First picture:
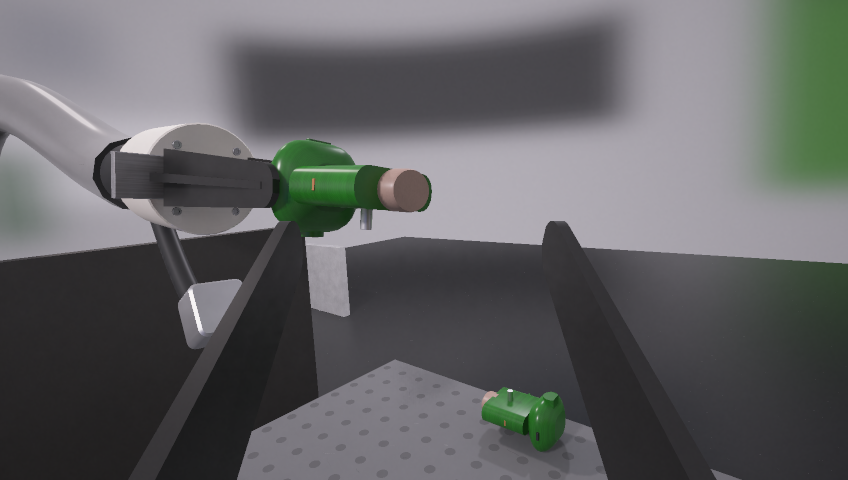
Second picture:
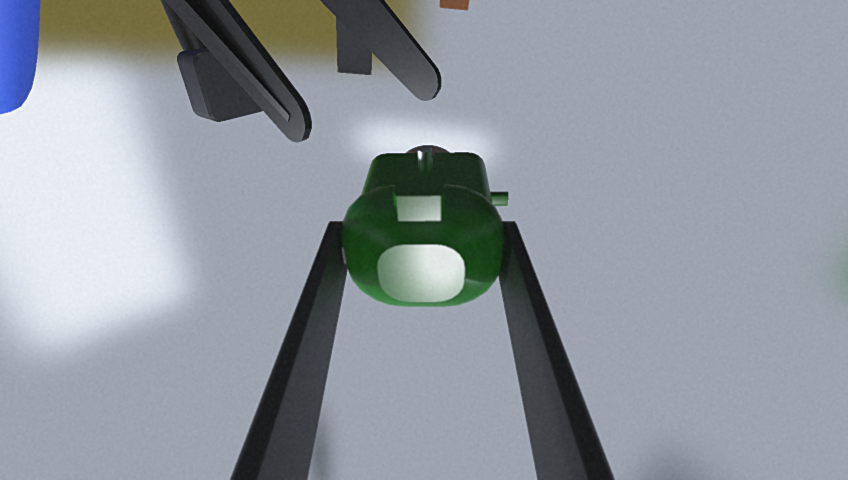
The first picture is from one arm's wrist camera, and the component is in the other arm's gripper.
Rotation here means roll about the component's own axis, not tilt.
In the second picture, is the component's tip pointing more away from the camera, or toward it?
away
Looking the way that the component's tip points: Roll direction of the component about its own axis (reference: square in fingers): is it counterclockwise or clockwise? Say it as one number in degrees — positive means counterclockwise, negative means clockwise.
2
